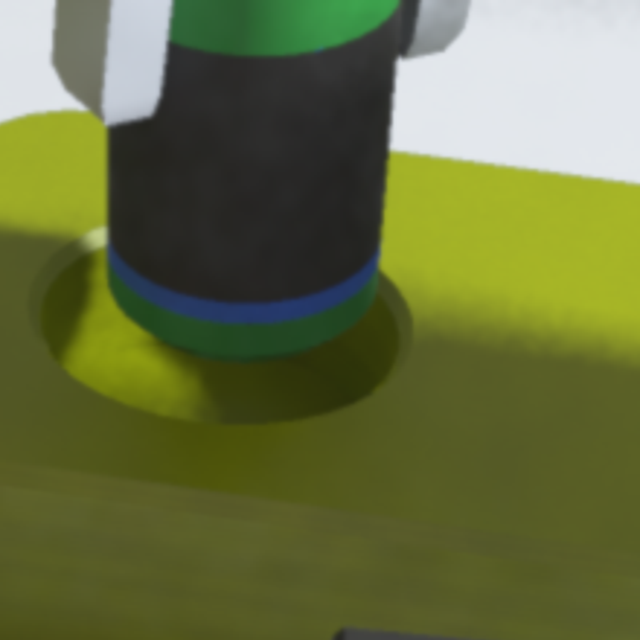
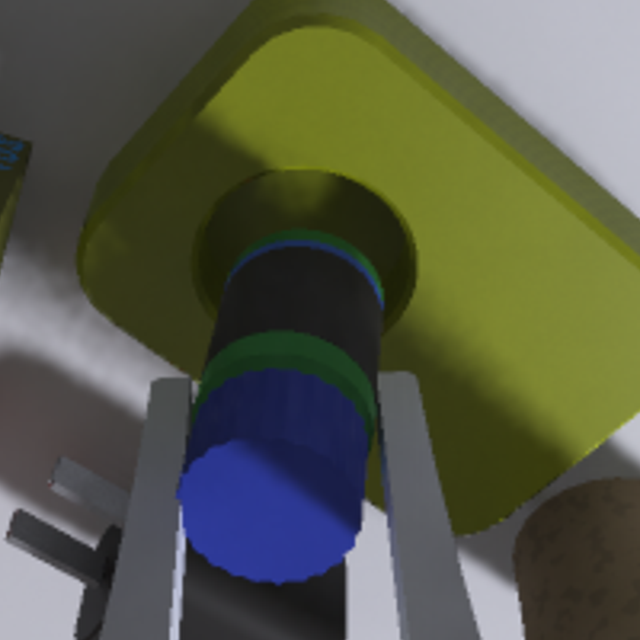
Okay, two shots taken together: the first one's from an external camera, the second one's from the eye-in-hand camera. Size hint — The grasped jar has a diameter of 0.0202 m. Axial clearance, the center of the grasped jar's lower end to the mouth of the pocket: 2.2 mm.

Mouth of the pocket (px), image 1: (221, 313)
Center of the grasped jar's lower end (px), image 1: (240, 300)
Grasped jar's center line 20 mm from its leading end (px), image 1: (252, 52)
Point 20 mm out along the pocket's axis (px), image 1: (247, 65)
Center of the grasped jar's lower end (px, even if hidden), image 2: (305, 290)
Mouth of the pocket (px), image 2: (304, 268)
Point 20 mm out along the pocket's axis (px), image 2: (301, 354)
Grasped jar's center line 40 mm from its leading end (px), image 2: (272, 489)
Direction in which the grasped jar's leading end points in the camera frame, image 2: [0.10, -0.51, 0.85]
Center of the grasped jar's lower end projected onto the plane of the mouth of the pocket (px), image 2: (305, 281)
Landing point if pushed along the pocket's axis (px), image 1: (238, 326)

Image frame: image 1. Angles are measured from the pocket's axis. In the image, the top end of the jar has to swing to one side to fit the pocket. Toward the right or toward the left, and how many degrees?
Toward the right, 3°

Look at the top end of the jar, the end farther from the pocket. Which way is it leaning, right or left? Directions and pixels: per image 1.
Left

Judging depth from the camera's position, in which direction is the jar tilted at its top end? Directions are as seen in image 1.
Toward the camera's position

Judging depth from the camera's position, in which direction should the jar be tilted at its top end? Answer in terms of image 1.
Away from the camera's position

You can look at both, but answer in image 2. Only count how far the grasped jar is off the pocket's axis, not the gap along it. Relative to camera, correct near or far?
Near
